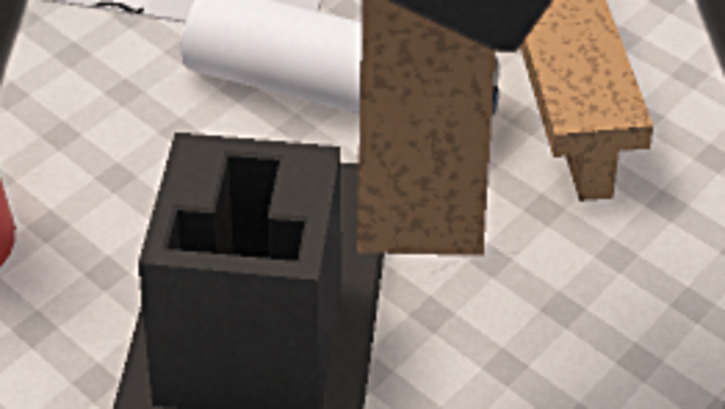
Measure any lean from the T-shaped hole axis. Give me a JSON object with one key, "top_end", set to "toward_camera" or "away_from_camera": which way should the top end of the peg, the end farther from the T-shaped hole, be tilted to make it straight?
{"top_end": "toward_camera"}
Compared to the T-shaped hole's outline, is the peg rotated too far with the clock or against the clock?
against
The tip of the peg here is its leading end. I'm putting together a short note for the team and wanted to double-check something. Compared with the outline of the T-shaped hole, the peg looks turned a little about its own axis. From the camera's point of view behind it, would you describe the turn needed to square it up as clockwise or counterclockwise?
Clockwise
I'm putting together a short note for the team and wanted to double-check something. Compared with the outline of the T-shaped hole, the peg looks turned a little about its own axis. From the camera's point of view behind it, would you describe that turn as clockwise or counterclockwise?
Counterclockwise
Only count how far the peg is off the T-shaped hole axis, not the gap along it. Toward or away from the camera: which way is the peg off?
Toward the camera
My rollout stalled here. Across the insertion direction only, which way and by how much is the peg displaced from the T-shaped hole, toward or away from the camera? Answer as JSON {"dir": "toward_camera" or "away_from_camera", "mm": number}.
{"dir": "toward_camera", "mm": 9}
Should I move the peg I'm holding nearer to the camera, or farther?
I should move it farther.
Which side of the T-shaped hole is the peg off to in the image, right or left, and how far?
Right, 22 mm
